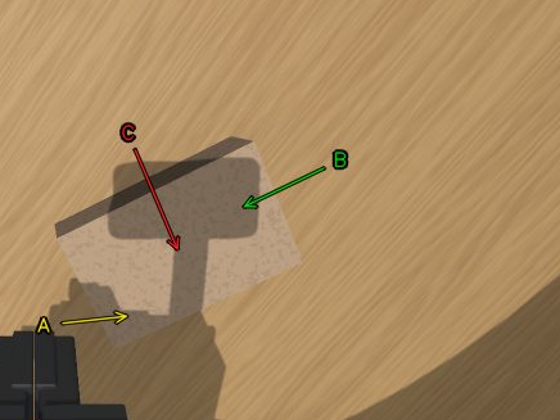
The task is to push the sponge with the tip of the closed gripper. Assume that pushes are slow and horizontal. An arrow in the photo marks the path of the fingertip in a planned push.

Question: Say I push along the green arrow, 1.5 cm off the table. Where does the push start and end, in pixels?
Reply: From [324, 168] to [244, 206]

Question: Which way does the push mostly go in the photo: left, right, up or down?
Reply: left

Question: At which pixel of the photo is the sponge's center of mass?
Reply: [173, 242]

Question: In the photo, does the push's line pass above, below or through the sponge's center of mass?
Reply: Through it

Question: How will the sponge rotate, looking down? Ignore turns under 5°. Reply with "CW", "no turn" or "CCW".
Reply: no turn
